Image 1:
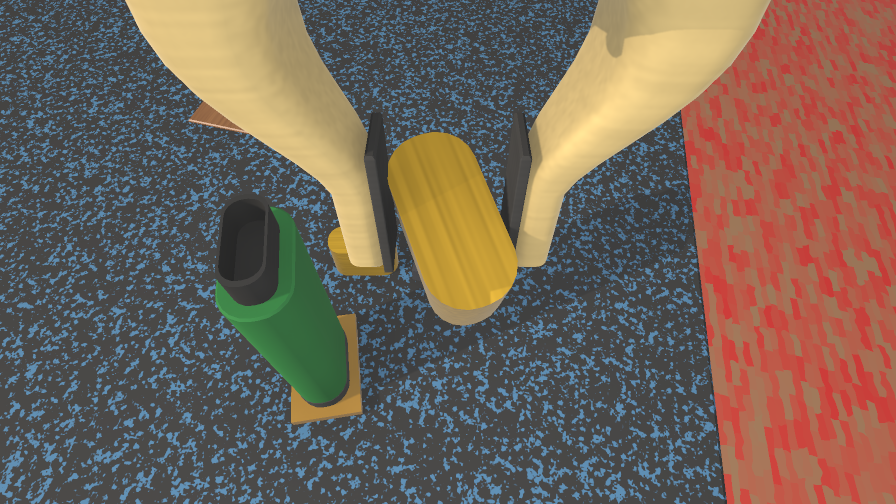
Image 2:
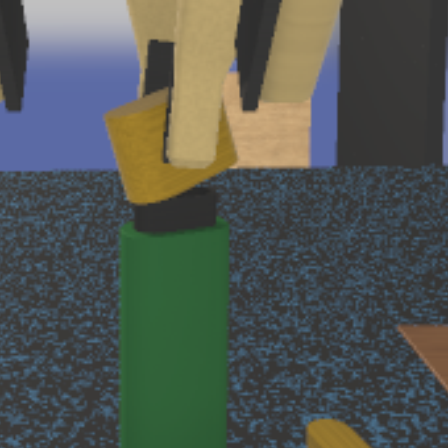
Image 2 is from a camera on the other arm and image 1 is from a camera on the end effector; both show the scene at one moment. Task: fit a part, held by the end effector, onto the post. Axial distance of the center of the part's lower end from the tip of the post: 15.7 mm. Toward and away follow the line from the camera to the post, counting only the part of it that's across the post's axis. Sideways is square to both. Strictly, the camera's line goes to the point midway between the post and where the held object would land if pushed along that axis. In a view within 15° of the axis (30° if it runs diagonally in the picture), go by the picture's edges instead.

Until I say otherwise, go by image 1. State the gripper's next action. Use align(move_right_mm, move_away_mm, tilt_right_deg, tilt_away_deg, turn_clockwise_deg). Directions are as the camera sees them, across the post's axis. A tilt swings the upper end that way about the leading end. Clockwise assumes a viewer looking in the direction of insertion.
align(-39.0, 29.8, 7, 14, 12)
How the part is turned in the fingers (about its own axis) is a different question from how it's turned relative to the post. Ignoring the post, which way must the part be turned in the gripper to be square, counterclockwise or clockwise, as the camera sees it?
It must be turned clockwise in the gripper.
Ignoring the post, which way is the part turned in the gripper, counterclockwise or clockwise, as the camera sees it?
It's turned counterclockwise in the gripper.
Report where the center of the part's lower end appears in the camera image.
(449, 251)
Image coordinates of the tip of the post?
(242, 237)
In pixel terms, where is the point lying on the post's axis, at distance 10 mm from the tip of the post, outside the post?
(226, 211)
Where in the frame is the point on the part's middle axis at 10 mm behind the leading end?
(450, 235)
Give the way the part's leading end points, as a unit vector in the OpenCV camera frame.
[0.00, 0.27, 0.96]
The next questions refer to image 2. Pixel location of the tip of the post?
(175, 193)
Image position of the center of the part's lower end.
(184, 178)
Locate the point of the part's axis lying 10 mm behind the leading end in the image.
(172, 137)
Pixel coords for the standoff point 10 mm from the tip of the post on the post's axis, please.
(175, 159)
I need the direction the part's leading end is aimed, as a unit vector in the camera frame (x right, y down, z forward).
[0.27, 0.95, 0.14]
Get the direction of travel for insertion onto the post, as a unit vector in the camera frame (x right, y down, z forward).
[0.00, 1.00, 0.10]
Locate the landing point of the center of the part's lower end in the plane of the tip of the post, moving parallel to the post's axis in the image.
(183, 246)
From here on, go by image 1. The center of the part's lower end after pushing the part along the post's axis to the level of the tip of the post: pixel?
(448, 288)
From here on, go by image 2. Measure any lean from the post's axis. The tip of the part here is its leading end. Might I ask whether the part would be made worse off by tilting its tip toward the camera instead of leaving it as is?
No
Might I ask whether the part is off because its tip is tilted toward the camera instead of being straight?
No
